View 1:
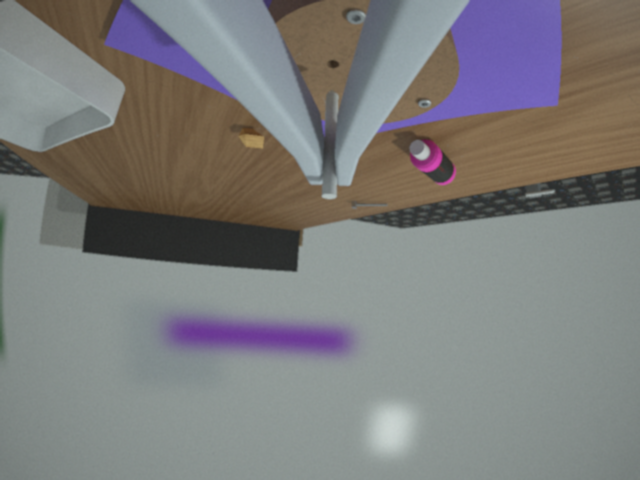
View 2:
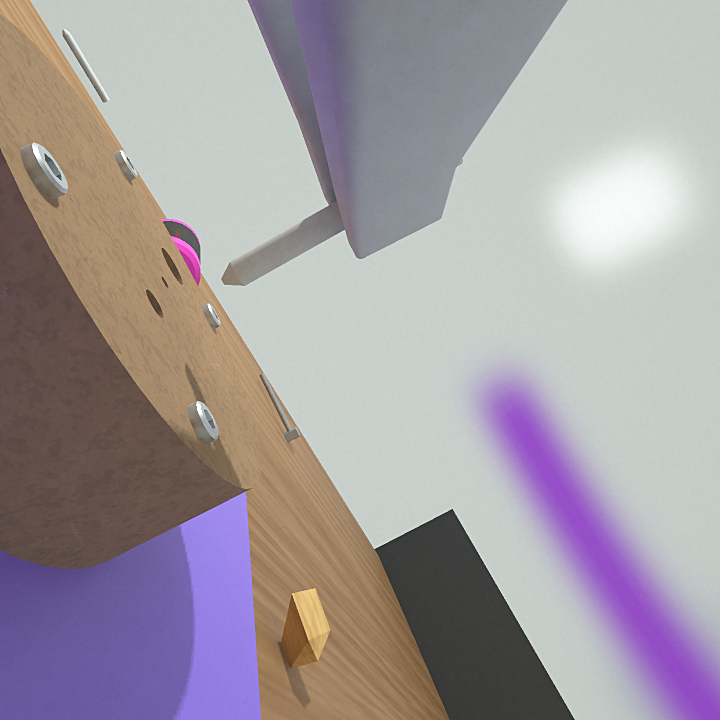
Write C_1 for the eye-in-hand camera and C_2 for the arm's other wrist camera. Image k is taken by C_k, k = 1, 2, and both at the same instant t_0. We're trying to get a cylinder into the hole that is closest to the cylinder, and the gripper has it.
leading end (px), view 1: (332, 90)
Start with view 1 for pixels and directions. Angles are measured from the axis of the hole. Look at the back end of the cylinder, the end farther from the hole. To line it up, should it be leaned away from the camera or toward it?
Away
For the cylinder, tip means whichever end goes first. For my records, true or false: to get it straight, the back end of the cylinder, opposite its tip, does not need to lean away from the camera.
False
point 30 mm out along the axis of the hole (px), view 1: (329, 127)
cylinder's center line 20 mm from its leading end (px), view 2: (325, 223)
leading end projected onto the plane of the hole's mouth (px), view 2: (163, 310)
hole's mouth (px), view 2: (154, 303)
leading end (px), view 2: (223, 281)
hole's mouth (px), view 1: (332, 64)
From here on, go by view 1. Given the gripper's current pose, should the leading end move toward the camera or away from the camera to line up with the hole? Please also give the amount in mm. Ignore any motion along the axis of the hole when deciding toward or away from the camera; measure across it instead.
toward, 3.8 mm
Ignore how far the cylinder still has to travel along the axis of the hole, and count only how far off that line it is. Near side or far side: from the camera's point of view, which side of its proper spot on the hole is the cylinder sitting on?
Far side
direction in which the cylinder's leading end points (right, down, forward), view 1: [0.04, -0.98, 0.19]
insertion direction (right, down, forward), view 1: [0.06, -0.99, 0.10]
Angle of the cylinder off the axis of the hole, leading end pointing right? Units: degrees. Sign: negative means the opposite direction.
-1.4
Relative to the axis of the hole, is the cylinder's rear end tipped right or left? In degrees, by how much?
right, 1.4 degrees
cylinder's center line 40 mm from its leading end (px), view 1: (329, 182)
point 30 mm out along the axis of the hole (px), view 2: (321, 224)
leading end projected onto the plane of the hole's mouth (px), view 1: (333, 70)
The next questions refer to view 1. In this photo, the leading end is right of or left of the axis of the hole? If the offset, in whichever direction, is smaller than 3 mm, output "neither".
neither
